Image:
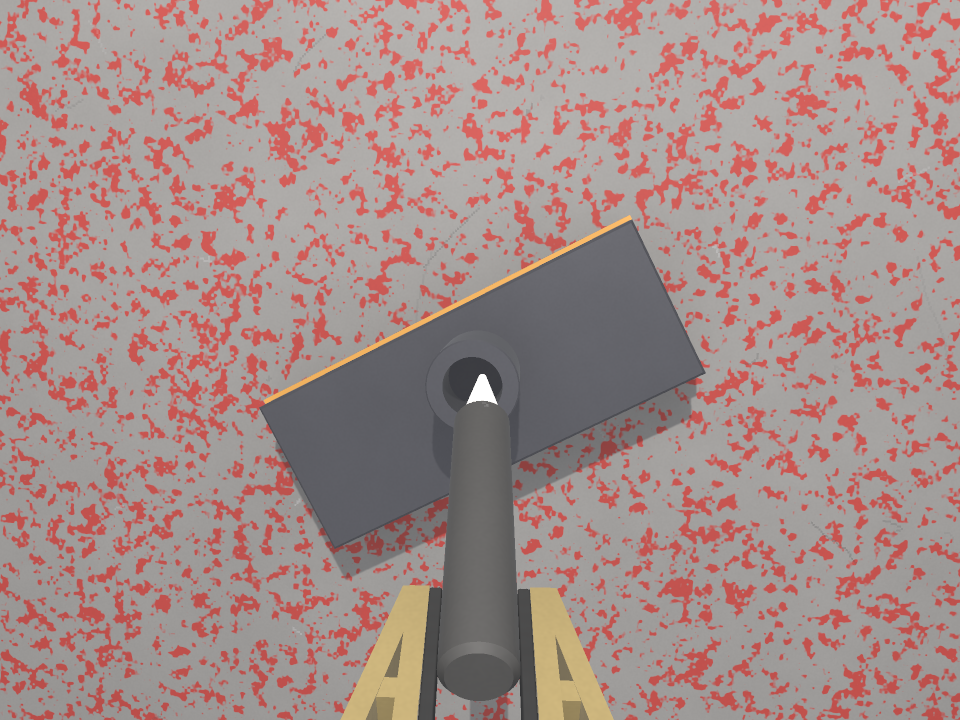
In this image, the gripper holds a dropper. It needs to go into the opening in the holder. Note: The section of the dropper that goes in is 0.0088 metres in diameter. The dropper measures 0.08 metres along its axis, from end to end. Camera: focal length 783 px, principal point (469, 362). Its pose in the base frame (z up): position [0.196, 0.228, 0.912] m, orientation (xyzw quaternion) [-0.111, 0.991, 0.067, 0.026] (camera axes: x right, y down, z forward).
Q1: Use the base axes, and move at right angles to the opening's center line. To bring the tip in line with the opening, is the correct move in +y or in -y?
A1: +y

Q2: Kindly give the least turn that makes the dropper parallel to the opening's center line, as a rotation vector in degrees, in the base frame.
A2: [20, 7, 0]

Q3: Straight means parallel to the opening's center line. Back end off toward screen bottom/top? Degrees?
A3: Toward screen bottom, 21°

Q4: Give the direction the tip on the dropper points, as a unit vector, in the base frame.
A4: [0.12, -0.34, -0.93]

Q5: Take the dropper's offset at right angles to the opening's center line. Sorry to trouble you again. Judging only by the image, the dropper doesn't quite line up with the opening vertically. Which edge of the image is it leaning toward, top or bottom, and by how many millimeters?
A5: Top, 7.3 mm

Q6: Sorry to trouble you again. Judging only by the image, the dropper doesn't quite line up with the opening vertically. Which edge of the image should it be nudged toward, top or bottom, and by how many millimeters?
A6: Bottom, 7.3 mm

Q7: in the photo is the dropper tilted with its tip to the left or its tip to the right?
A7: left

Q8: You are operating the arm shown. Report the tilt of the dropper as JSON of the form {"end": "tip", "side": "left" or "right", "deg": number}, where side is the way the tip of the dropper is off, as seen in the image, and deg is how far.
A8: {"end": "tip", "side": "left", "deg": 2}

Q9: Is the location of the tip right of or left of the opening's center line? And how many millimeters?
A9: right, 4.3 mm

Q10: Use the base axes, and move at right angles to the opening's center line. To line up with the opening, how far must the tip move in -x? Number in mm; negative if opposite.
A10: -2.6
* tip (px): (482, 377)
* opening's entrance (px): (472, 386)
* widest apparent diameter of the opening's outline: 60 px
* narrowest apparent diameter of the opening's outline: 59 px
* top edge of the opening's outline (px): (472, 356)
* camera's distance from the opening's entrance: 20.7 cm
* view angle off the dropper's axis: 29°
